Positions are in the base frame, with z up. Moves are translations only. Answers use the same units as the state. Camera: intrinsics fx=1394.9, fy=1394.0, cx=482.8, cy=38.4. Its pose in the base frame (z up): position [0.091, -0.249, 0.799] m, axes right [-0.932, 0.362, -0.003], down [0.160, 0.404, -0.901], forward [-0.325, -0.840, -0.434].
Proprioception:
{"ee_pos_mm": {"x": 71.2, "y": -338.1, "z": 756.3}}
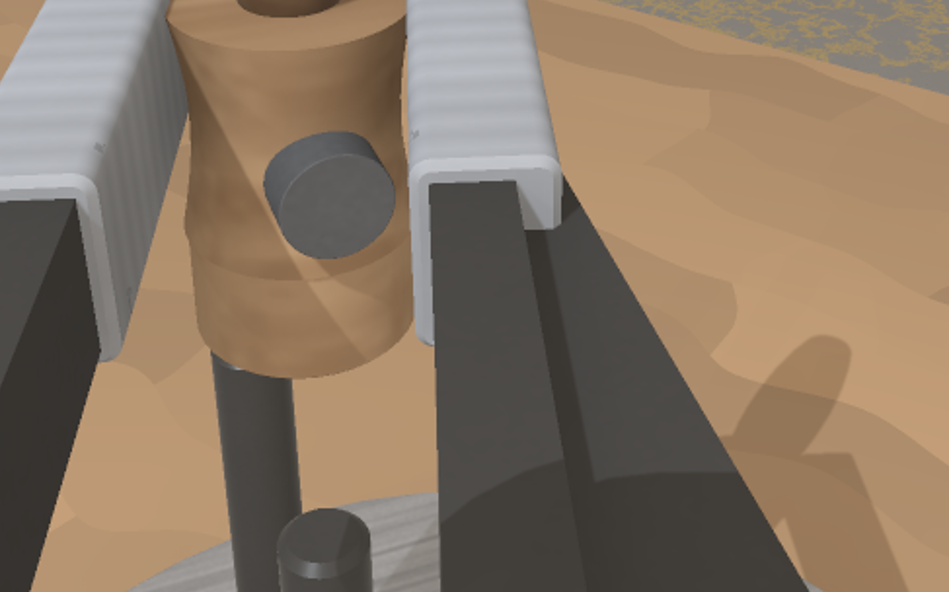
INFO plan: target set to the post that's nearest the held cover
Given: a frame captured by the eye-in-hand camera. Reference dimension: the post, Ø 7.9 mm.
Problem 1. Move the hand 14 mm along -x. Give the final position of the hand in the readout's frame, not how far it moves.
{"x": 57.2, "y": -338.1, "z": 756.3}
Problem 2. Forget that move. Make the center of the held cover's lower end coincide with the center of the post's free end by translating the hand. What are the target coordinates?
{"x": 71.2, "y": -338.1, "z": 733.2}
